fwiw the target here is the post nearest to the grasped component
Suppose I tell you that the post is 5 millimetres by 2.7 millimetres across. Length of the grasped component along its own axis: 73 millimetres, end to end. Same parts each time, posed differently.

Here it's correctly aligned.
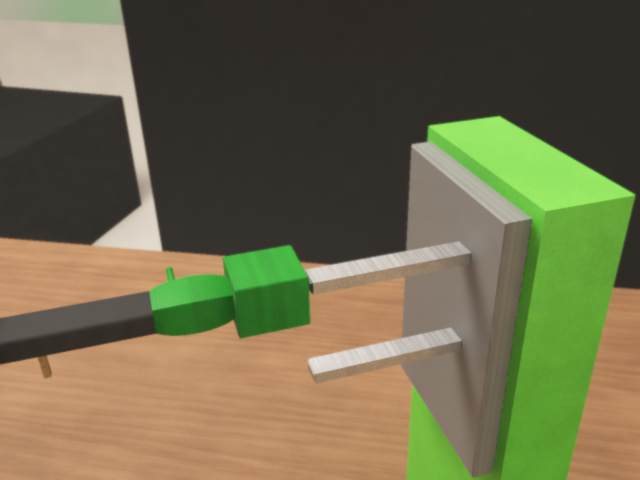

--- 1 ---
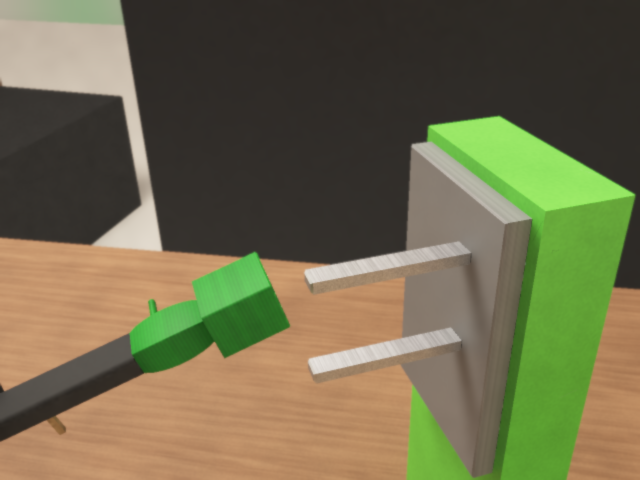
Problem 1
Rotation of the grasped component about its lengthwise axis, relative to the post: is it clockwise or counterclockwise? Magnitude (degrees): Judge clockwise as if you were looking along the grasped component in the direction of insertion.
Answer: 1° clockwise

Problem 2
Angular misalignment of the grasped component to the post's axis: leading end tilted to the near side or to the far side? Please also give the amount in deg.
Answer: 10° to the near side

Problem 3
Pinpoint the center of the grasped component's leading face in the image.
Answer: (273, 288)

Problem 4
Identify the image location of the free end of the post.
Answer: (307, 282)

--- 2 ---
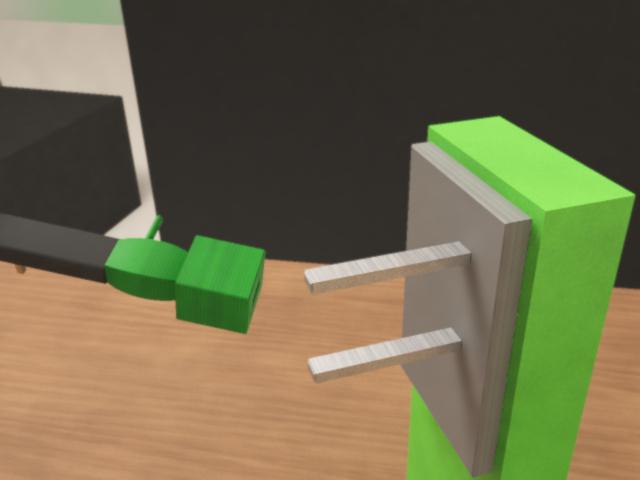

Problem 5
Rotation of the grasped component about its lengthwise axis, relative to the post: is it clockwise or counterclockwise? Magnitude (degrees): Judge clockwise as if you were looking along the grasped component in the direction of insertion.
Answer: 18° clockwise

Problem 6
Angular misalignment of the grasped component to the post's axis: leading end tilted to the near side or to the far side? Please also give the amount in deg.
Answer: 15° to the near side

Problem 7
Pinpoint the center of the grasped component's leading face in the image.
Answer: (256, 292)

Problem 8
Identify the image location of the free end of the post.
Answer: (307, 282)

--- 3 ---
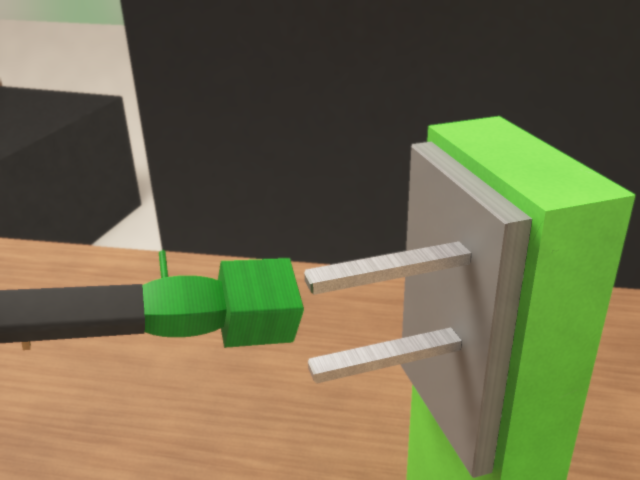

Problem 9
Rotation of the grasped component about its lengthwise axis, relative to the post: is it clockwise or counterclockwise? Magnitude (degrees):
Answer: 18° clockwise

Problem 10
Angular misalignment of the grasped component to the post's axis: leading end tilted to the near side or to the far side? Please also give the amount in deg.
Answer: 5° to the far side

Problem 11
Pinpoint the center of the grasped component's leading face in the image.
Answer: (292, 300)

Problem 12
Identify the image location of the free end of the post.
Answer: (307, 282)

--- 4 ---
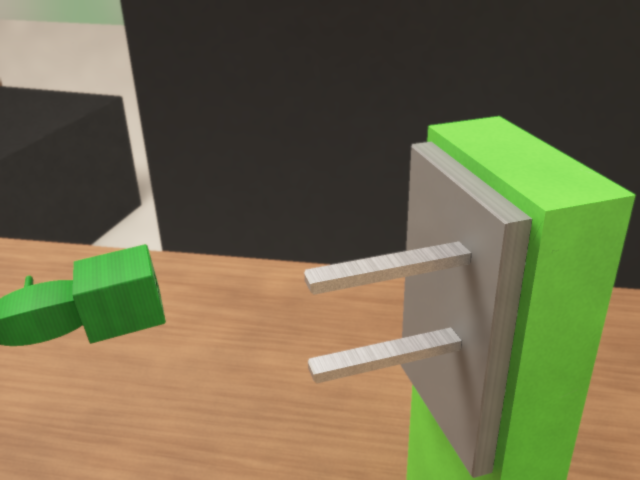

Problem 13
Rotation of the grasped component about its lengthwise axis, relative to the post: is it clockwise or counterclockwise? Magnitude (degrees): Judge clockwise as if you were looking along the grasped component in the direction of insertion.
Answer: 1° counterclockwise

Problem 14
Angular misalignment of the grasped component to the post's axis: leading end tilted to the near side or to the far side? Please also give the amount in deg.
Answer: 2° to the near side

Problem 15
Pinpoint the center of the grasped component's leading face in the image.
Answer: (156, 282)

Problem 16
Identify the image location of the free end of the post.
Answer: (307, 282)

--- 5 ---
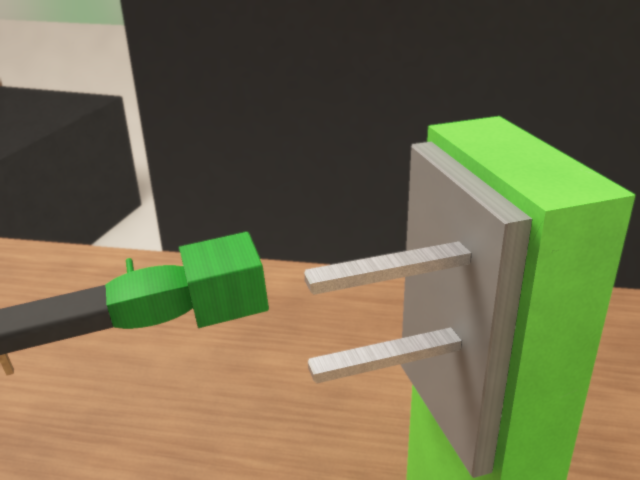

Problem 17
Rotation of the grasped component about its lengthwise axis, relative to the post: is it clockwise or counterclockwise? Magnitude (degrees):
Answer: 2° clockwise

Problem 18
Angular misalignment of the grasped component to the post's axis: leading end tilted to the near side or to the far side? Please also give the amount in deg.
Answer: 2° to the near side

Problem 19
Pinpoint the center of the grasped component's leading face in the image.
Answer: (258, 270)

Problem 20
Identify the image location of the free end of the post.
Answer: (307, 282)

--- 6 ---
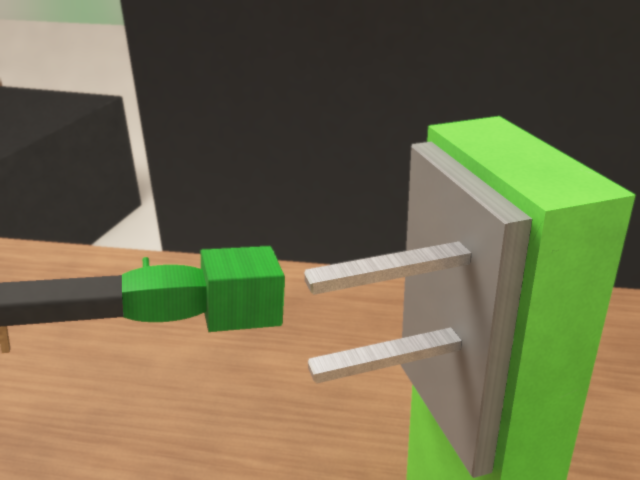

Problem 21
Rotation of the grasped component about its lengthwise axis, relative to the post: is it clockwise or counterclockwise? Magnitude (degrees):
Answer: 4° counterclockwise

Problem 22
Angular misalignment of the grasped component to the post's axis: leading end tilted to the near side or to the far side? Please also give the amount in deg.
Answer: 2° to the far side

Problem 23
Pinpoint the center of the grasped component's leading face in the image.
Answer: (276, 285)

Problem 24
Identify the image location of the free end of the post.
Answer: (307, 282)
